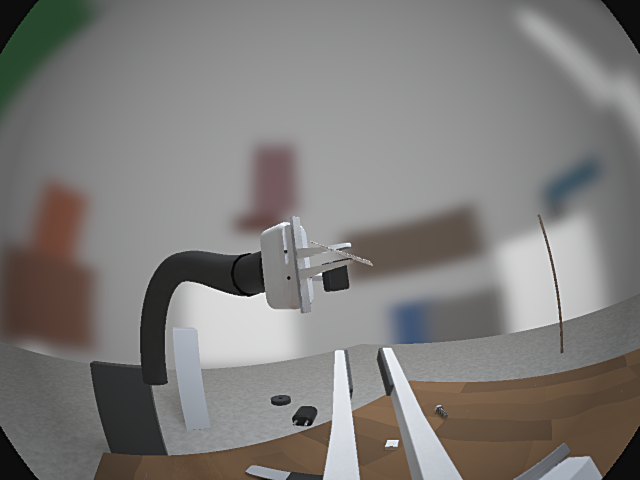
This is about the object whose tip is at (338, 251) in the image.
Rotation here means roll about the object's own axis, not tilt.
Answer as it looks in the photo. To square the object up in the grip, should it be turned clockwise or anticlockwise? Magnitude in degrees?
anticlockwise, 28 deg
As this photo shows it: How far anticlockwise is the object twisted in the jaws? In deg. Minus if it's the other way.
-28
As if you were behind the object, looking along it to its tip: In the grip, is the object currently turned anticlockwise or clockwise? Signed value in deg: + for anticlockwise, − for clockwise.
28
